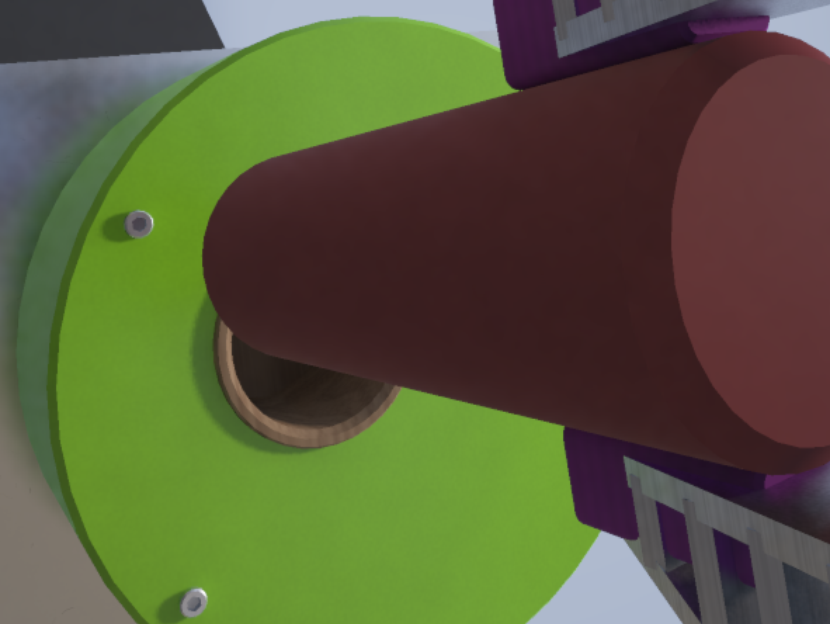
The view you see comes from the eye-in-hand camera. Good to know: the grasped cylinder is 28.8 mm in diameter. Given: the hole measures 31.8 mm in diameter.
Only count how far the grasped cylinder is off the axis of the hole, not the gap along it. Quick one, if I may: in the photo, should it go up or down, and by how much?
Down, 11.8 mm

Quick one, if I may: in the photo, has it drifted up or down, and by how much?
Up, 11.8 mm

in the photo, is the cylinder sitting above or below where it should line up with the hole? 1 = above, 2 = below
1

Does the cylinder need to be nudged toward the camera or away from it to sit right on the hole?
Away from it

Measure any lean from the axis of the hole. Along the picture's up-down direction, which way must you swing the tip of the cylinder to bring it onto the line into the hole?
Upward

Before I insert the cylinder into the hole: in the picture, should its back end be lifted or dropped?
Dropped

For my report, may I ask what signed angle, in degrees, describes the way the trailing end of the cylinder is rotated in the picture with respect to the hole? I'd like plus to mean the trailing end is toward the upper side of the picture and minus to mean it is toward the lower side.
+2°
